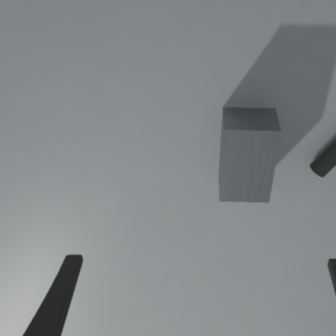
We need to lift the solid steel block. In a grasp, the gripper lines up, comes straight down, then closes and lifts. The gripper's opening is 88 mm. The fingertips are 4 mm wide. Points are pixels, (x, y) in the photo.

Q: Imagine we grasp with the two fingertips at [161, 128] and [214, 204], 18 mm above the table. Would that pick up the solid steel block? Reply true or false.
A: false
